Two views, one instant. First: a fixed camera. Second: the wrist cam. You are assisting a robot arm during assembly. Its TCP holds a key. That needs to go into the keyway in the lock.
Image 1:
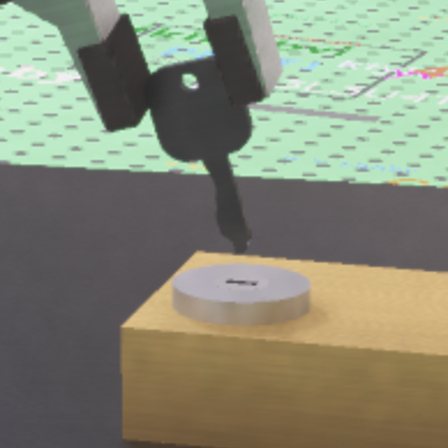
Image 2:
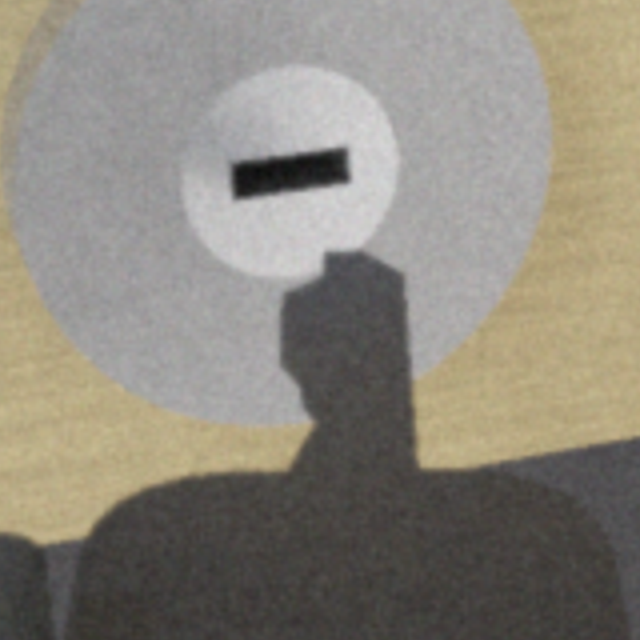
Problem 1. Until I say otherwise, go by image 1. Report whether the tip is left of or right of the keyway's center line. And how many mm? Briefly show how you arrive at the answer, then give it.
Tip at (241, 252), keyway at (241, 282)
Gap along the axis ≈ 7.8 mm
Pushed straight in, it lands at (241, 286)
Its miss has a component of 0.4 px left
Scale that way ≈ 4.47 px/mm
Offset = 0.4 / 4.47 = 0.1 mm
Answer: Left, 0.1 mm
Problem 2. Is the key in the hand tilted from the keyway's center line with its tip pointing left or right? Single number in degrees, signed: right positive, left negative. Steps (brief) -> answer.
Tip at (241, 252)
30 mm back along its center line: (203, 124)
If it were straight, that would be at (241, 119)
The difference has a component of 38.7 px left
At about 4.58 px/mm, that's 38.7 / 4.58 = 8.4 mm
Its rear end leans asin(8.4 / 30) = 16° that way, so its tip points right
Answer: 16
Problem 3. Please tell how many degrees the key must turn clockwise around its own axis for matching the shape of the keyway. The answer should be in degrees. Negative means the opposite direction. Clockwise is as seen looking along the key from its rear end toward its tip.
-2
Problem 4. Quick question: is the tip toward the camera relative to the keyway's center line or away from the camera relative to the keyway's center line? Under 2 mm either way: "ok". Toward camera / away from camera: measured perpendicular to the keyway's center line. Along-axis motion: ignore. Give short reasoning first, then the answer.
Image 1: tip at (241, 252), keyway at (241, 282)
Image 2: tip at (341, 265), keyway at (290, 173)
Let g be the gap along the axis, d the offset away from image 1's camera, and s the offset to the right in image 1
s ≈ -0.1 mm
In image 1 it looks 6.8 mm out along the axis: 0.96 g + 0.28 d = 6.8
In image 2 it looks 5.5 mm out along the axis: 0.4 g - 0.87 d + 0.29 s = 5.5
Solving: g = 7.9 mm, d = -2.7 mm
Answer: Toward
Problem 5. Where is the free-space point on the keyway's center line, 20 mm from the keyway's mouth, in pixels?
(242, 195)
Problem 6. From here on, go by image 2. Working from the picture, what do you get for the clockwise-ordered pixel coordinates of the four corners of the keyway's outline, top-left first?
(228, 162), (349, 144), (351, 184), (231, 202)
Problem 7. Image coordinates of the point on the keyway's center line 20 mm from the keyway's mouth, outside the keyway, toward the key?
(397, 305)
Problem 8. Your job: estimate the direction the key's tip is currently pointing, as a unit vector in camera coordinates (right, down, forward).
[0.02, -0.42, 0.91]
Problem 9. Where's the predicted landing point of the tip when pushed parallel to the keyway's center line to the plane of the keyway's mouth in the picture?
(303, 216)
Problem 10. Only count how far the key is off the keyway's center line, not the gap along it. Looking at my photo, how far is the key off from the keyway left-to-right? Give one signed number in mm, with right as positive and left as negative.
+0.8 mm
